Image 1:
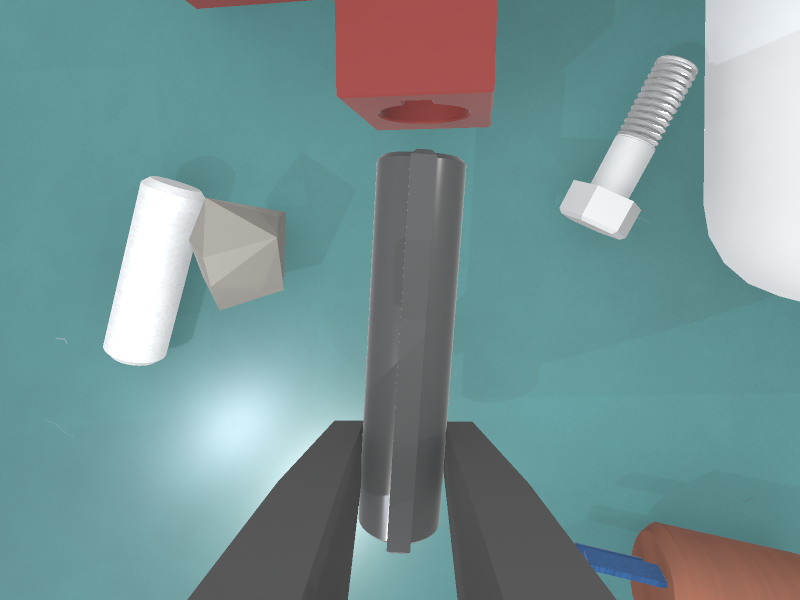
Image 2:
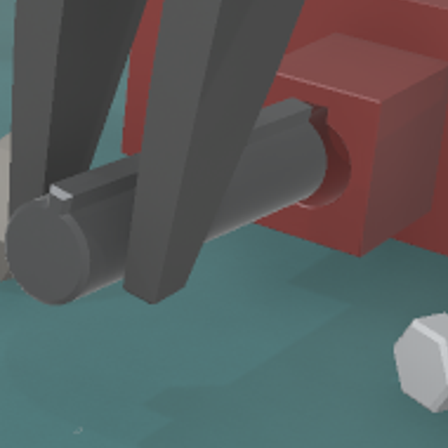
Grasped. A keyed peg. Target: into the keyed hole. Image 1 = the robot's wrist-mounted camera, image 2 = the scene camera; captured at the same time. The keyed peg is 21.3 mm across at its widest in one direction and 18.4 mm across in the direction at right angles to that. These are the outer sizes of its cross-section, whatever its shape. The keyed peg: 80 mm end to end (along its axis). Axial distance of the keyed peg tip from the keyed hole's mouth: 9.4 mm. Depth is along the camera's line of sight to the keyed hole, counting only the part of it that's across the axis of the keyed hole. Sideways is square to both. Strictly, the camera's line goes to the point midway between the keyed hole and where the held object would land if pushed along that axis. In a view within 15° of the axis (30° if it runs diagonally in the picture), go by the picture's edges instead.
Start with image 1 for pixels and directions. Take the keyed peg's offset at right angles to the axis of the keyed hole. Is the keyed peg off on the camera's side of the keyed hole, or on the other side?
the camera's side

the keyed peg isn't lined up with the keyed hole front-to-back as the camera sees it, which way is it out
forward, toward the camera

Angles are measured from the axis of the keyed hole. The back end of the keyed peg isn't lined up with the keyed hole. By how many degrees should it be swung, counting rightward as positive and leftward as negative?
+3°

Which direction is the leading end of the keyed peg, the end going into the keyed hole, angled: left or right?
right

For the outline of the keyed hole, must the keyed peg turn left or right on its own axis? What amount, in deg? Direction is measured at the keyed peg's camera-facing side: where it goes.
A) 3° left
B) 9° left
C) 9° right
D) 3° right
B

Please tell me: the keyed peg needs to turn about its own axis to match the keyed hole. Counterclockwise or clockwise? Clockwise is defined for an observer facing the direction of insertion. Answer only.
counterclockwise

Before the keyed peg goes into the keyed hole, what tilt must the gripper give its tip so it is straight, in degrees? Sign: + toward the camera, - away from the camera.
+2°

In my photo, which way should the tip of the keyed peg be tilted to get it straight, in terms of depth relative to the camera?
Toward the camera

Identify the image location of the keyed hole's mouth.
[424, 114]

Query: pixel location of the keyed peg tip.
[421, 158]

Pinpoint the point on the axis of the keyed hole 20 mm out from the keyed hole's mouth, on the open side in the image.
[423, 211]

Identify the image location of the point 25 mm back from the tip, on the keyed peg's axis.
[414, 279]

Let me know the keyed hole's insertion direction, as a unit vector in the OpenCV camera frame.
[0.00, -0.99, -0.16]

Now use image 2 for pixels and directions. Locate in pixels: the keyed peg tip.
[289, 155]

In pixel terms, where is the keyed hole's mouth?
[308, 162]

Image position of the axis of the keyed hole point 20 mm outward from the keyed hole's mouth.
[260, 188]

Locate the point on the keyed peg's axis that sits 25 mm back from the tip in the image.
[221, 182]

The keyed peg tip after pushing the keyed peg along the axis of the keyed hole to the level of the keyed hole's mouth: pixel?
[311, 143]

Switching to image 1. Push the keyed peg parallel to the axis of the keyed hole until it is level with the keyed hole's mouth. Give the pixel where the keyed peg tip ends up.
[422, 110]
